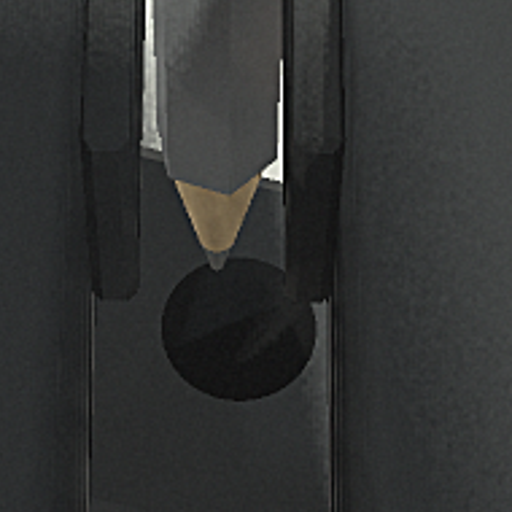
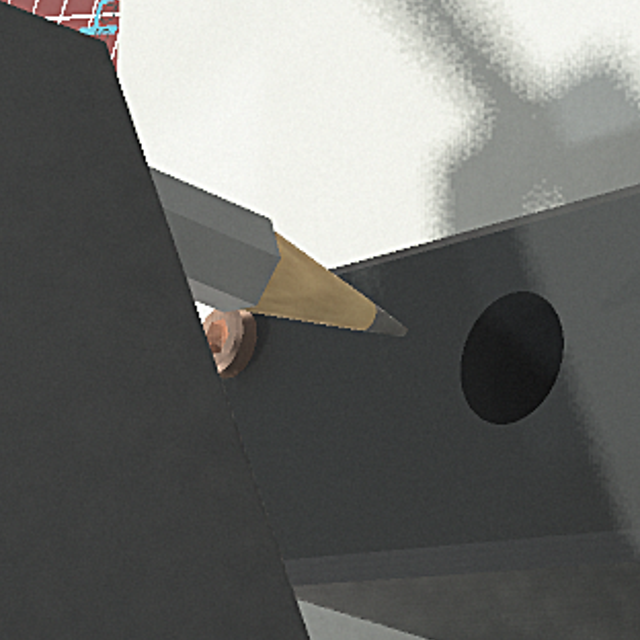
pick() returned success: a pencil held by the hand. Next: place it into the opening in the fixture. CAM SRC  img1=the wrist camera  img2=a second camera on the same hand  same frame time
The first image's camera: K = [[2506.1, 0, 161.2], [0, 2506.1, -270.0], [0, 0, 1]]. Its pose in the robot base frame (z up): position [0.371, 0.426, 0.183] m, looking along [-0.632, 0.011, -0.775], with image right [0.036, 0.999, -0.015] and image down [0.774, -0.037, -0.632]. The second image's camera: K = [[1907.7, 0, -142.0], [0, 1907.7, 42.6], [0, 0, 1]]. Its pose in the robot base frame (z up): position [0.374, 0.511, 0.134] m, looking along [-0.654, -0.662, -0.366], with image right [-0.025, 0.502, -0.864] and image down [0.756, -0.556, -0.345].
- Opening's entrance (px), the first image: [238, 327]
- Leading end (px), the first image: [217, 264]
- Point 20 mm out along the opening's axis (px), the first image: [241, 172]
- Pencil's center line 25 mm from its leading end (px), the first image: [216, 29]
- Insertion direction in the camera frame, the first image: [0.01, 0.63, 0.77]
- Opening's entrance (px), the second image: [510, 357]
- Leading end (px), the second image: [403, 331]
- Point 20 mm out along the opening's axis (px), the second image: [294, 273]
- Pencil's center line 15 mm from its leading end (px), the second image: [234, 260]
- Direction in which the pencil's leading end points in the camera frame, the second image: [0.86, 0.37, 0.34]
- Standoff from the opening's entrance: 8.9 mm
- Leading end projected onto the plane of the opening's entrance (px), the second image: [496, 367]
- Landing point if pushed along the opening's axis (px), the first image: [216, 330]

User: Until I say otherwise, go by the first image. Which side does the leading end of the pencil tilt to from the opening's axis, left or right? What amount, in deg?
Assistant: Right, 0.2°

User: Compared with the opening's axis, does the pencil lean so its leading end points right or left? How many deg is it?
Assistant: Right, 0.2°

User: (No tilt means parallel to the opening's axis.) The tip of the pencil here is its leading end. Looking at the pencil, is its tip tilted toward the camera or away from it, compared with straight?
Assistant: toward

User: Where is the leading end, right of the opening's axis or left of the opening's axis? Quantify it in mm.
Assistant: Left, 1.4 mm

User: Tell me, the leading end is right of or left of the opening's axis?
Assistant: Left

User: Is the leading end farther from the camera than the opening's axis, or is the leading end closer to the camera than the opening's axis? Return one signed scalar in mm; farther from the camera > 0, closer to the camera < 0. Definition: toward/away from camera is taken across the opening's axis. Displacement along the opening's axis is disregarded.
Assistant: -0.2
